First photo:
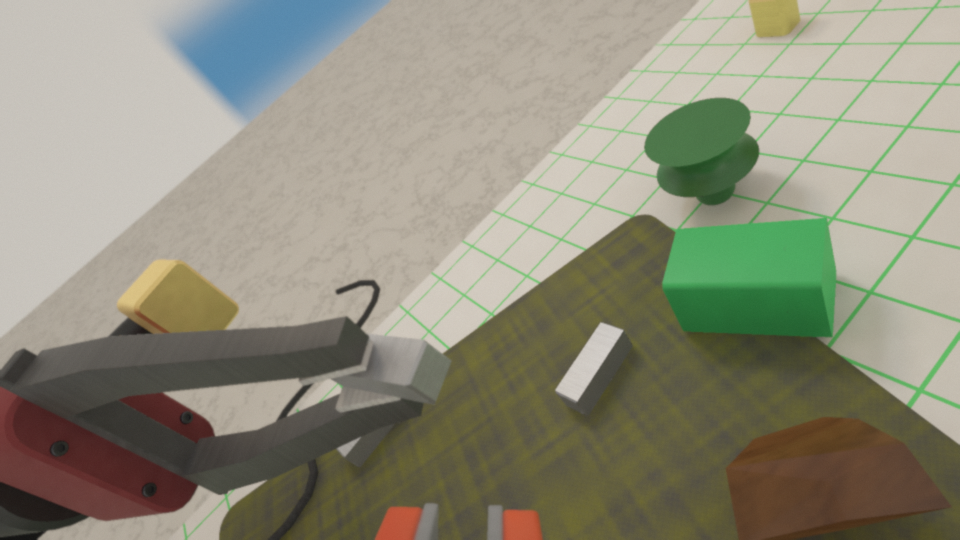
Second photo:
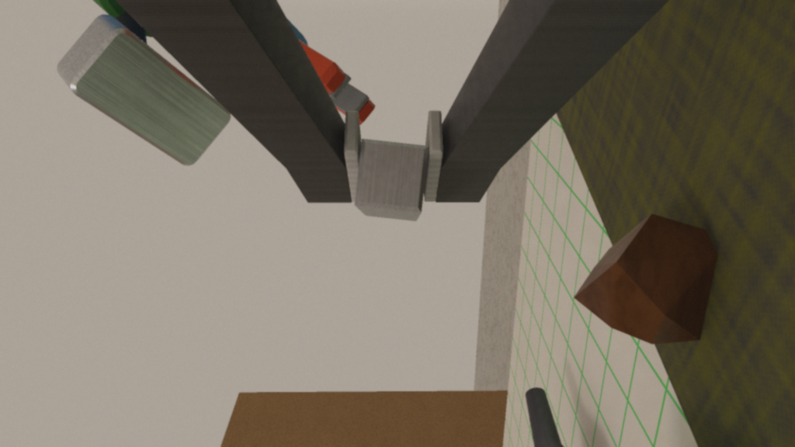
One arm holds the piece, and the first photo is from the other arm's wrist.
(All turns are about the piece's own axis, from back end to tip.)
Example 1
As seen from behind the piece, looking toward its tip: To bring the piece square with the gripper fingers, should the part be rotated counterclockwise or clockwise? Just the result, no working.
Counterclockwise

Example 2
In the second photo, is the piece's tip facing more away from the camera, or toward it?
Away
